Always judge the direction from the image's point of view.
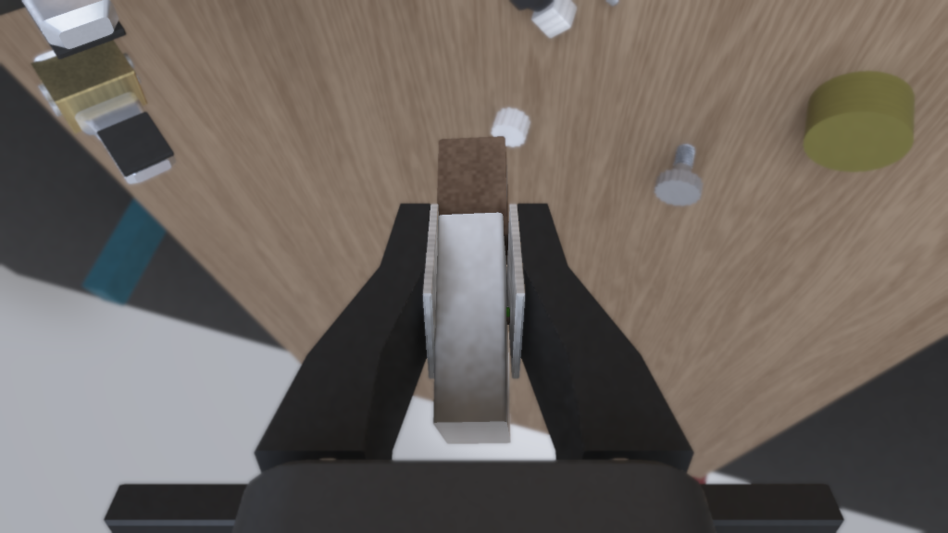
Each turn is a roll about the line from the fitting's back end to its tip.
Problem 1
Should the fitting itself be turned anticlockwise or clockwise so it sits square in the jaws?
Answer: Clockwise

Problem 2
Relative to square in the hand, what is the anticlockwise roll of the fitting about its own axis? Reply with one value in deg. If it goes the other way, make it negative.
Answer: 5
